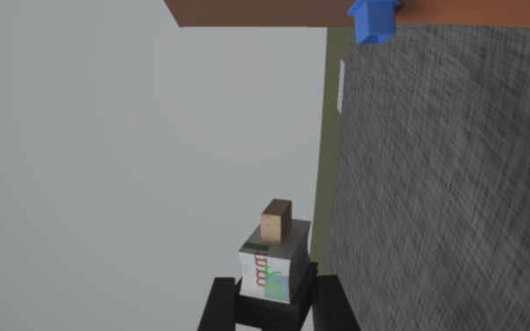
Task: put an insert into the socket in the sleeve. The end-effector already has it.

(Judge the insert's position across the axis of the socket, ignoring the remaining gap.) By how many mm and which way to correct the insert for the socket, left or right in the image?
27.6 mm right
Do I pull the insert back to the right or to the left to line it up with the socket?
right
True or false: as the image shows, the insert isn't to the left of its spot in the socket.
False
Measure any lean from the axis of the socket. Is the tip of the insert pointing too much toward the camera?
Yes
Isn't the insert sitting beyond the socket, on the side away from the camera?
No
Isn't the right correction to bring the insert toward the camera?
No
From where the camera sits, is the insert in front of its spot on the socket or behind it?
in front
